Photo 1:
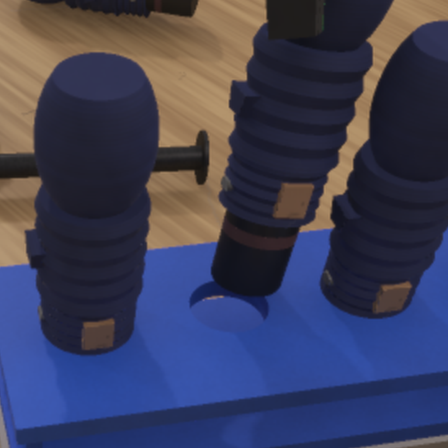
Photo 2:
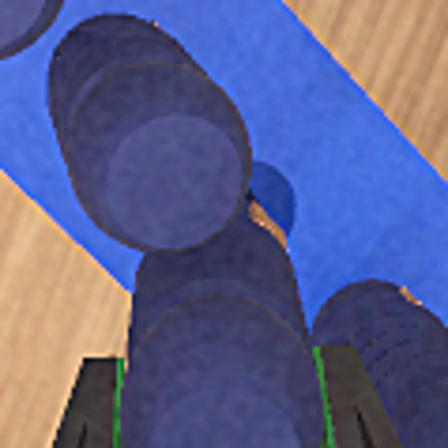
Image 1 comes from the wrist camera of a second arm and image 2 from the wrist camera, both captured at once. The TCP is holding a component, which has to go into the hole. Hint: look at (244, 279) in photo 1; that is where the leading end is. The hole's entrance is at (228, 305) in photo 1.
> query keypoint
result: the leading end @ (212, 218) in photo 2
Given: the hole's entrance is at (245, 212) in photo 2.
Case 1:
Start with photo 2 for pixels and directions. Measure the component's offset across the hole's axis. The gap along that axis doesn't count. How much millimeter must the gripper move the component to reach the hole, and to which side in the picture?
5.2 mm to the right
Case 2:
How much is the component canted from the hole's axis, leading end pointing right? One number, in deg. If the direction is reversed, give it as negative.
+12
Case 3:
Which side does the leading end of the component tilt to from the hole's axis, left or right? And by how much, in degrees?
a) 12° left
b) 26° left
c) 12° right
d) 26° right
c
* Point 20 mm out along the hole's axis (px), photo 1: (250, 208)
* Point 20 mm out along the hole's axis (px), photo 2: (285, 269)
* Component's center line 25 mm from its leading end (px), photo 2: (216, 297)
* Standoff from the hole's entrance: 2.5 mm
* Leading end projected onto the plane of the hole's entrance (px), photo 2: (208, 212)
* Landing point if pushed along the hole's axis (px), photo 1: (242, 290)
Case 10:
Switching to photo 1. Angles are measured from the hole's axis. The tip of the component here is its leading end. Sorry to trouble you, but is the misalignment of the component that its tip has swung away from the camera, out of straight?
No
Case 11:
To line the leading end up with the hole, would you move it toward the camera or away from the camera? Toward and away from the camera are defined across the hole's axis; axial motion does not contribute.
Toward
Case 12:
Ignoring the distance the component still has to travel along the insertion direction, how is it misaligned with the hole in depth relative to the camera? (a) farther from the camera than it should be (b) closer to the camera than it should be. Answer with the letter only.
a
